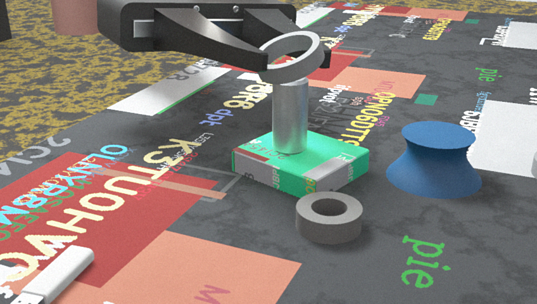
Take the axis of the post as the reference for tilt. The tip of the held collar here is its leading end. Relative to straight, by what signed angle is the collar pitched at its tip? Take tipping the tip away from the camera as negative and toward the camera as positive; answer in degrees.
-12.5°
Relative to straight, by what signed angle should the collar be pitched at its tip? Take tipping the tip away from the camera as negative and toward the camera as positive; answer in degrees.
+12.5°
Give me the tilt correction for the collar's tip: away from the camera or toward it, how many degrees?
Toward the camera, 12.5°
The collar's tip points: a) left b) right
b
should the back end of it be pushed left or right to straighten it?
right
